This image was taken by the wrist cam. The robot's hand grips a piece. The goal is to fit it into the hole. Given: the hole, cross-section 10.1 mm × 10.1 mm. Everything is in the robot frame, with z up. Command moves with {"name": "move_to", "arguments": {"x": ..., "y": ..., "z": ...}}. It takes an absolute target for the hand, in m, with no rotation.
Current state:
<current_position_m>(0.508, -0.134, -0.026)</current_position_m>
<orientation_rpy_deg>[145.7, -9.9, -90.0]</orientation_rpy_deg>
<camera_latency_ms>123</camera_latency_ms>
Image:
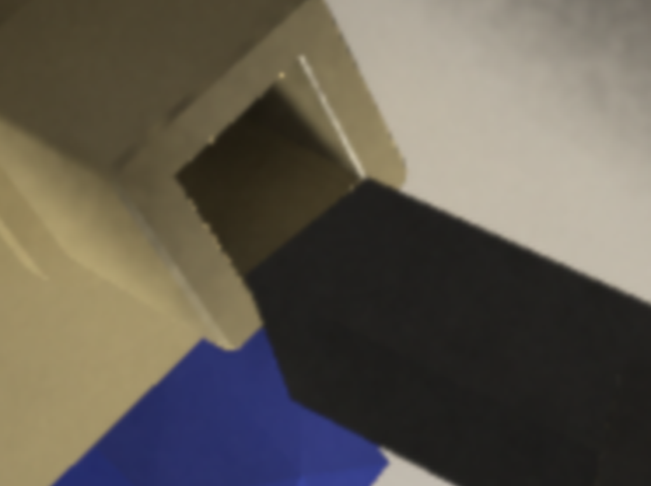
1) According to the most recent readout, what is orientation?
[145.7, -9.9, -90.0]
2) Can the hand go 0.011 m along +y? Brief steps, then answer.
Now at (0.508, -0.134, -0.026)
Move by (0.000, 0.011, 0.000)
x: 0.508 + 0.000 = 0.508
y: -0.134 + 0.011 = -0.123
z: -0.026 + 0.000 = -0.026
Answer: {"name": "move_to", "arguments": {"x": 0.508, "y": -0.123, "z": -0.026}}
